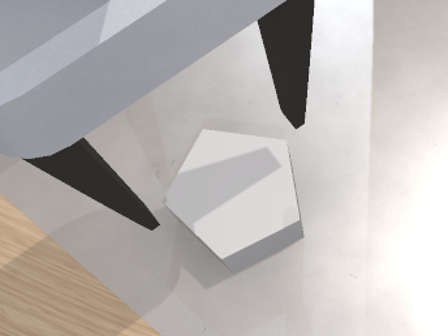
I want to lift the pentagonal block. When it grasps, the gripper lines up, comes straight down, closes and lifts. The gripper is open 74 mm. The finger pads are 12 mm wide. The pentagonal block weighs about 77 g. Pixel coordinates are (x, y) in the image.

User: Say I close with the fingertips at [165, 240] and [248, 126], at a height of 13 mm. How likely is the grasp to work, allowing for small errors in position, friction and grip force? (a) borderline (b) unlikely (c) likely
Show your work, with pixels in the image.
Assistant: Way in: clear.
The fingers overlap it by 14 mm from their tips.
Width at the pads: 52 mm
Once gripped, the pads press on it about 20° from head-on.
Weight: about 77 g
Center of mass: [239, 199], 19 mm horizontally from the middle of where it's gripped
The pads can hold that.
Answer: c
